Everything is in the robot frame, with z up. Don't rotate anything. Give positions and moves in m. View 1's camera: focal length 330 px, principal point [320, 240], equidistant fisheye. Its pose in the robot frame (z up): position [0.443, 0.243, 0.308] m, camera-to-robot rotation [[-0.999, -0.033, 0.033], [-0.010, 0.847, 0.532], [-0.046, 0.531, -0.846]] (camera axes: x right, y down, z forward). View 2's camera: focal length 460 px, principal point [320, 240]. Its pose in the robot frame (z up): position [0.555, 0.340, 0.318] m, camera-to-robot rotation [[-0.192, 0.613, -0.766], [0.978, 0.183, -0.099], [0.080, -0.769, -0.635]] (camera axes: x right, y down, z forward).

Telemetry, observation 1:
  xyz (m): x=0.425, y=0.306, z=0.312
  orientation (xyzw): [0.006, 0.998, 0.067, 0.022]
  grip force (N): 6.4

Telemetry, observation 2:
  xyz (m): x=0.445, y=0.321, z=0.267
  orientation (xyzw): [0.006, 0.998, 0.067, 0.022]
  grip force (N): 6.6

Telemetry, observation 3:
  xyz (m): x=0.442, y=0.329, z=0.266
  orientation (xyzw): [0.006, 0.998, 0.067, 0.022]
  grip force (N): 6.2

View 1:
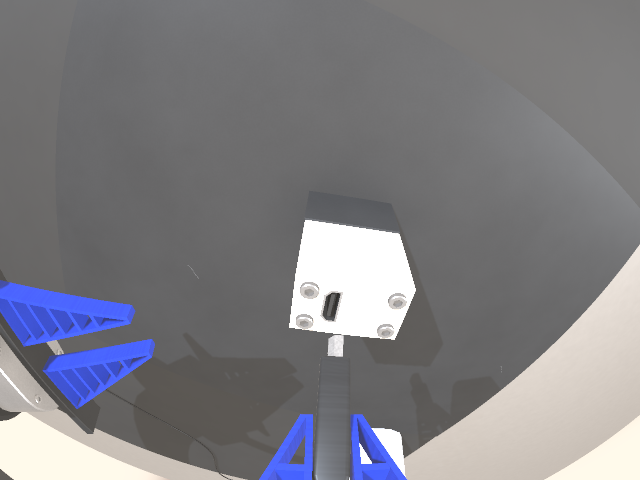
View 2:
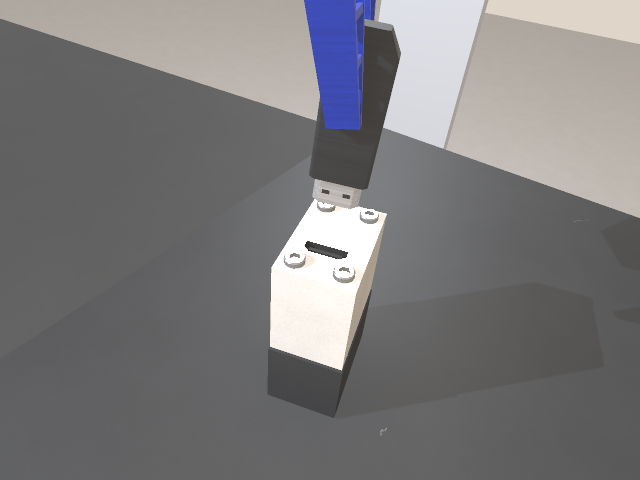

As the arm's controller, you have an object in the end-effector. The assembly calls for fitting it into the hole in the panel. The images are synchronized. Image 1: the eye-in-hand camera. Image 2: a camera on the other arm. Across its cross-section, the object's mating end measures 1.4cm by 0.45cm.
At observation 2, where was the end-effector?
x=0.445, y=0.321, z=0.267

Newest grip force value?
6.2 N

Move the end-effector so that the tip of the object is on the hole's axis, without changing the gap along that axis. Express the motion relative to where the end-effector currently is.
x=0.002, y=-0.001, z=0.000

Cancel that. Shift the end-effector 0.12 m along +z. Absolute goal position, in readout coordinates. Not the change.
x=0.442, y=0.329, z=0.386
